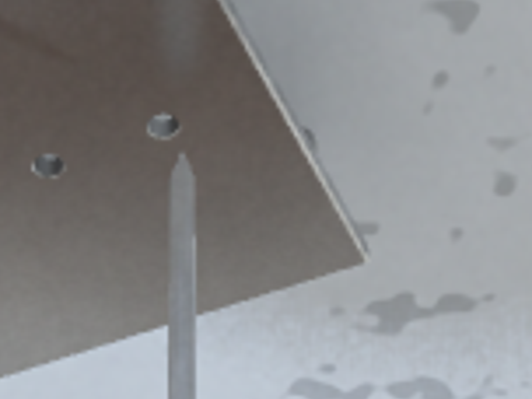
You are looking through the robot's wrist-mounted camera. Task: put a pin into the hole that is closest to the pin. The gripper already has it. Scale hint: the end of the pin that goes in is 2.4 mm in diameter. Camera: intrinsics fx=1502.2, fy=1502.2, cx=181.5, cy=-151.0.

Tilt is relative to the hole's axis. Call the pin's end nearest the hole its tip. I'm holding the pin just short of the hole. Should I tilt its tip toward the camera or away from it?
Toward the camera.

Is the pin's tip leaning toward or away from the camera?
It's leaning away from the camera.

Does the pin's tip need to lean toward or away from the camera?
It needs to lean toward the camera.

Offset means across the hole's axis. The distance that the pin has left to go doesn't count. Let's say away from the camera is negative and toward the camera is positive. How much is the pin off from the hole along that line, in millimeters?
+1.8 mm

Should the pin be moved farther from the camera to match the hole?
Yes

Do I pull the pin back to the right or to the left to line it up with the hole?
left
